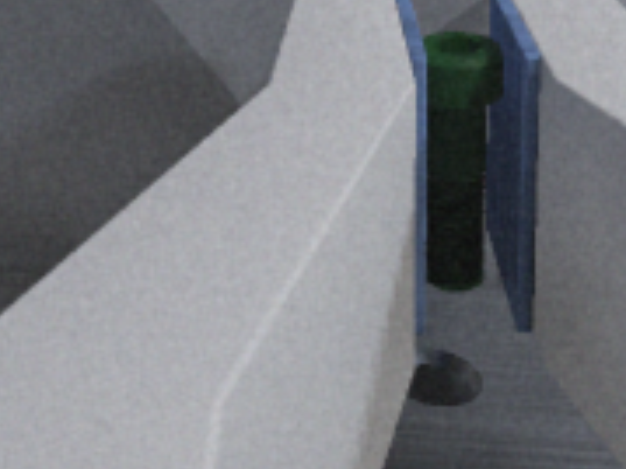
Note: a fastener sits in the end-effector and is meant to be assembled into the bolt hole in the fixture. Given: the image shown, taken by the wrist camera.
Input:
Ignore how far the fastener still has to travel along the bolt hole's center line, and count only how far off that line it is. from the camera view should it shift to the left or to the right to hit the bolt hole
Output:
to the left
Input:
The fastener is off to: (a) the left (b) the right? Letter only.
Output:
b
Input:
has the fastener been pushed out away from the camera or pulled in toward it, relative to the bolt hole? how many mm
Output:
pulled in toward the camera, 1.5 mm
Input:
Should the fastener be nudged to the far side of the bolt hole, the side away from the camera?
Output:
Yes
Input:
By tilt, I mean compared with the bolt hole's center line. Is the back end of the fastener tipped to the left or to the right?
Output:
left
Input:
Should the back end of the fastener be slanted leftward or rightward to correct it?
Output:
It should be slanted rightward.
